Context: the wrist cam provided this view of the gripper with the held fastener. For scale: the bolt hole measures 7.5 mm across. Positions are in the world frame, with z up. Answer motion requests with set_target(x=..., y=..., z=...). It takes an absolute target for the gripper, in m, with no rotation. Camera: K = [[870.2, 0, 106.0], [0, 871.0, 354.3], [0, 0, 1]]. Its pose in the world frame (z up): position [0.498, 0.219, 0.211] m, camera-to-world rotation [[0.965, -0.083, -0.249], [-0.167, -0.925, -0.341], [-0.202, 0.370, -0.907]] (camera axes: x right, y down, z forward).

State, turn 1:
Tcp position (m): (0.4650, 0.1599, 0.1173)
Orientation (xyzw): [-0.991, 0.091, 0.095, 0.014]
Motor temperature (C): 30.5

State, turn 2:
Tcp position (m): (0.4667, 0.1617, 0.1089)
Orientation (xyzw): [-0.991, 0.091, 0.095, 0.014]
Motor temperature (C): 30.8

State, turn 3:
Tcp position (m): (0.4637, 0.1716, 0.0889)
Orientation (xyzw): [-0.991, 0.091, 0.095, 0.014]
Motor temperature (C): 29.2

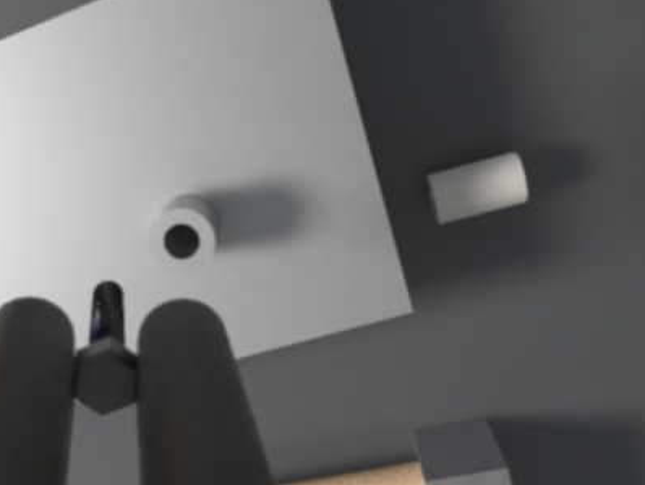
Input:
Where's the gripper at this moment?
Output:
(0.4637, 0.1716, 0.0889)
